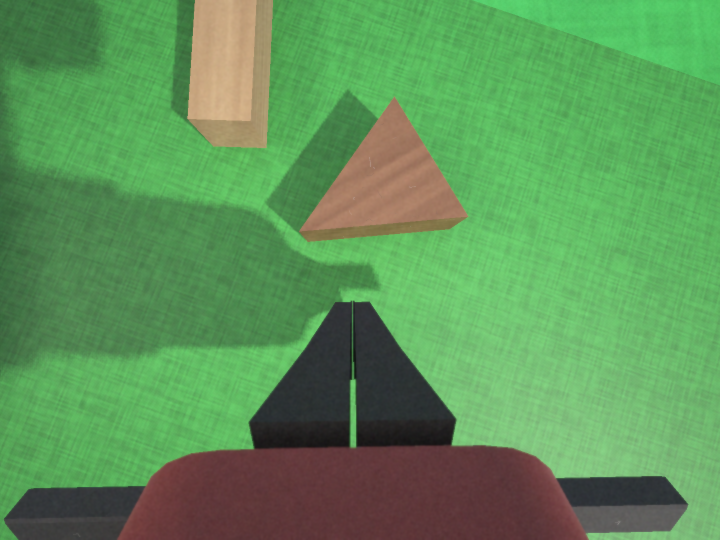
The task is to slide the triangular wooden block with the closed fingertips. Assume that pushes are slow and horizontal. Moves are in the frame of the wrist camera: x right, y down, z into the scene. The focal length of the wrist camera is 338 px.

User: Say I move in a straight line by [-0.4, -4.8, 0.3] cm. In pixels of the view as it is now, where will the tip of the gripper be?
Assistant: [341, 183]

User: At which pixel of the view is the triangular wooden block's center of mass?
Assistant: [384, 190]

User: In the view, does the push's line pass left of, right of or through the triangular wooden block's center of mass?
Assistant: Left of it

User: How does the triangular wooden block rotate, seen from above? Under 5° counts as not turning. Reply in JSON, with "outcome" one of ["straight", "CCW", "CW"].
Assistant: {"outcome": "CW"}
